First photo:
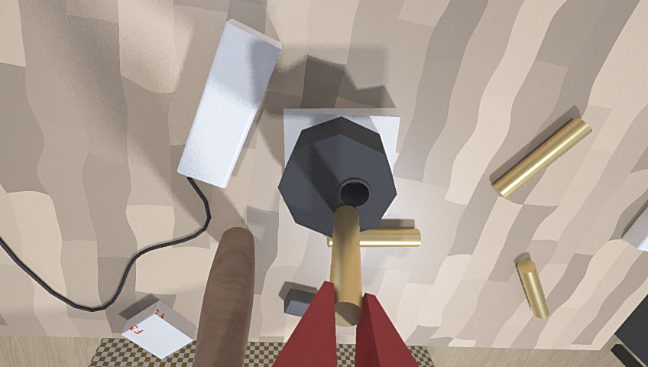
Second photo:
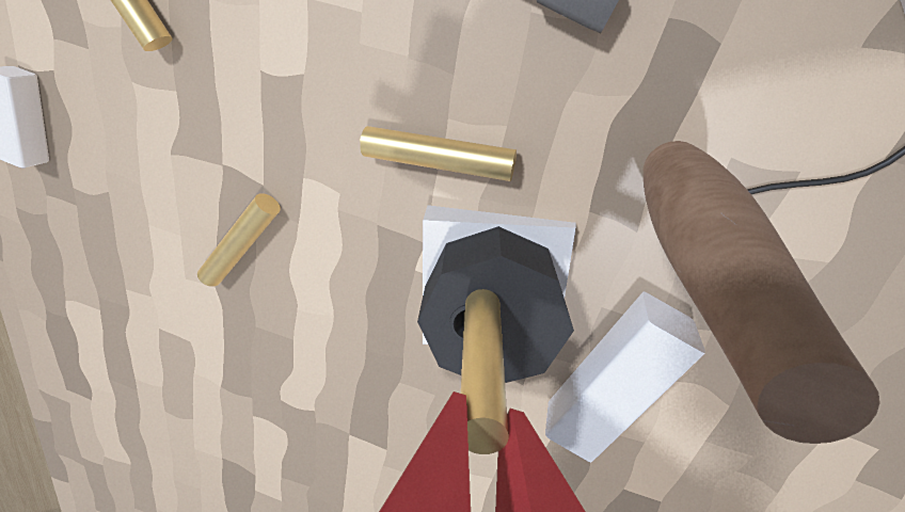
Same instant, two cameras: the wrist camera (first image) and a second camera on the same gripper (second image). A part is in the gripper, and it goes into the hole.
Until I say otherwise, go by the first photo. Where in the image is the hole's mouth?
[354, 194]
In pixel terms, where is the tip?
[346, 215]
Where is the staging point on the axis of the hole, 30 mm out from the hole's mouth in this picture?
[355, 225]
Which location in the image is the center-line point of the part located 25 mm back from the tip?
[346, 243]
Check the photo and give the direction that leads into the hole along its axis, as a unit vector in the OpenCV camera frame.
[0.07, -0.47, 0.88]
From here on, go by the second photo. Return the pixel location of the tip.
[482, 304]
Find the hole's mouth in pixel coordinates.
[472, 324]
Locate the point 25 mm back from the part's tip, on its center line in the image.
[482, 341]
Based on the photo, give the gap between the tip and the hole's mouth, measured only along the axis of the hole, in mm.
3.0
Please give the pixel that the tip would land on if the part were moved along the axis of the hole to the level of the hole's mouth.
[482, 300]
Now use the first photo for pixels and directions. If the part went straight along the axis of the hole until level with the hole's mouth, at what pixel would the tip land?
[346, 212]
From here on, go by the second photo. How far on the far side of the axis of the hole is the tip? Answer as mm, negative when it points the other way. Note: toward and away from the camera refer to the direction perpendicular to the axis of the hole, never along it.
-12.2
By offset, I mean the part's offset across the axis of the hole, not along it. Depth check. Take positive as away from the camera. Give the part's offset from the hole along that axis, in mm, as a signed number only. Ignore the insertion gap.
-12.2
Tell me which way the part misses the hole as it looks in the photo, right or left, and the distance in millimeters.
Right, 4.2 millimeters
